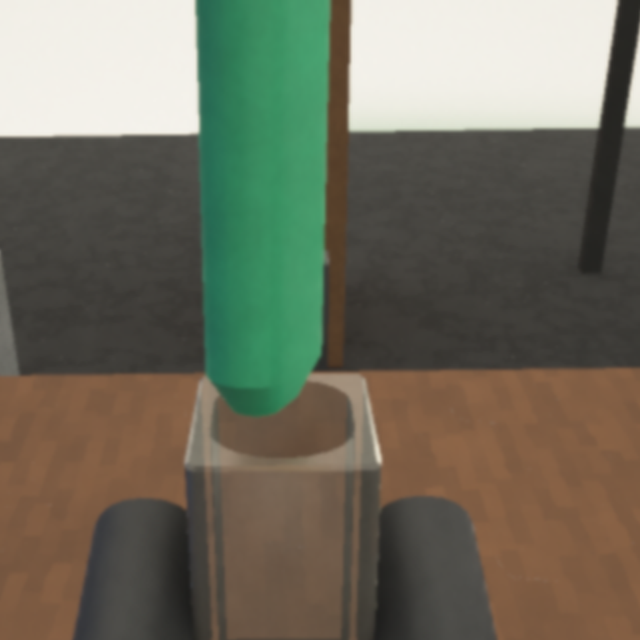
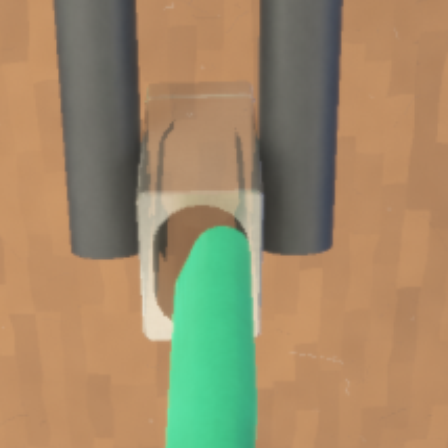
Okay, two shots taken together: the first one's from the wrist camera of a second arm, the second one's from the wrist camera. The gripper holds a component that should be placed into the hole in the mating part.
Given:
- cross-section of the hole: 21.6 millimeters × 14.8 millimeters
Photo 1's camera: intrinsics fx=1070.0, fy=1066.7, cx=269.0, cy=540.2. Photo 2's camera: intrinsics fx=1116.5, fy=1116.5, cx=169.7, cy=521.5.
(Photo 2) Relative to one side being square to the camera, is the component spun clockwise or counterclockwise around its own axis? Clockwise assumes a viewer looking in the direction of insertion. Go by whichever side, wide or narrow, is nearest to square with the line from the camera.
clockwise
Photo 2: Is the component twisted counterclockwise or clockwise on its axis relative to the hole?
clockwise
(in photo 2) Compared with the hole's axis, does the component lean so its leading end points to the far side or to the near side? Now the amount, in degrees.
0°
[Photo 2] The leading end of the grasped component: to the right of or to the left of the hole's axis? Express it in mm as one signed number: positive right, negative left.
1.7
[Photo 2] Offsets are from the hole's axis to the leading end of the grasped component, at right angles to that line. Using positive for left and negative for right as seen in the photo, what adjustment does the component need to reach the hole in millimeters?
+1.7 mm
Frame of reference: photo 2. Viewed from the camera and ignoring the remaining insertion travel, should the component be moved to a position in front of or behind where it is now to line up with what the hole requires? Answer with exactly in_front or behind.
behind
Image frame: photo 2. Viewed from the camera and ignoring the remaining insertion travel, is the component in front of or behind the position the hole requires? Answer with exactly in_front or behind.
in_front
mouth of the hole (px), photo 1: (282, 415)
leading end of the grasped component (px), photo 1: (265, 399)
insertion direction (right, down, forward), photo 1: [0.01, 0.88, 0.48]
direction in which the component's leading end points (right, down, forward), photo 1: [0.00, 0.87, 0.48]
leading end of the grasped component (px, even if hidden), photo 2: (212, 258)
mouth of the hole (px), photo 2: (201, 270)
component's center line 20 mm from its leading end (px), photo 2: (211, 330)
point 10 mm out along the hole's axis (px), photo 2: (201, 303)
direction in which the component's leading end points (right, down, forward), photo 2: [0.03, -0.67, 0.75]
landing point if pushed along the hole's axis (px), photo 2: (212, 248)
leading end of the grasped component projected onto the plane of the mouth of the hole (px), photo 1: (265, 429)
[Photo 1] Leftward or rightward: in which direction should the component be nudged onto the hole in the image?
Rightward
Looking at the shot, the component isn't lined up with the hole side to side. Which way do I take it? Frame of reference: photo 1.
Right
